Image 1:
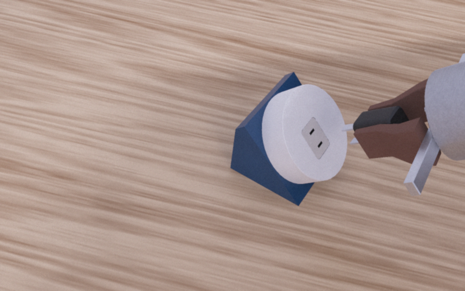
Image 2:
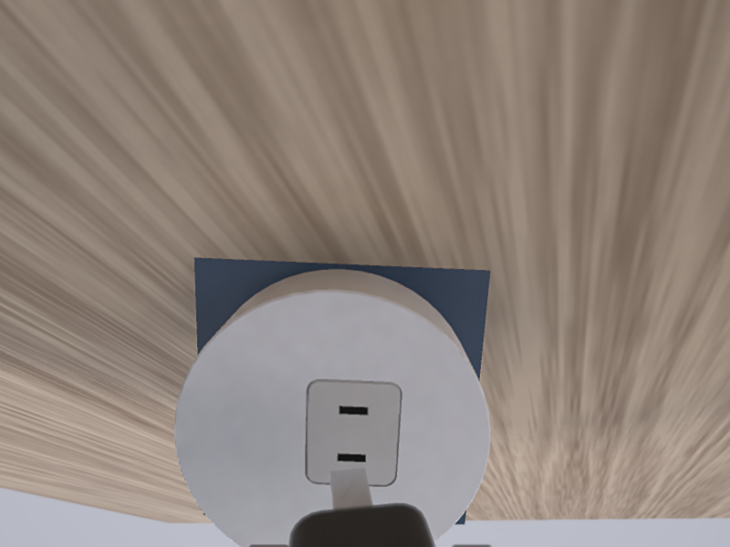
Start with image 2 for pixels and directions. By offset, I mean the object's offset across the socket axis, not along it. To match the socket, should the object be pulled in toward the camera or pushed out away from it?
Pushed out
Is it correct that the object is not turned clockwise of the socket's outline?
Yes
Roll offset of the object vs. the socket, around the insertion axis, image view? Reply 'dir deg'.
ccw 3
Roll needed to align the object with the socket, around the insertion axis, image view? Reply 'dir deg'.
cw 3
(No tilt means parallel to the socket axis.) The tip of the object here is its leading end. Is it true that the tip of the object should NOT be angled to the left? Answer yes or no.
yes
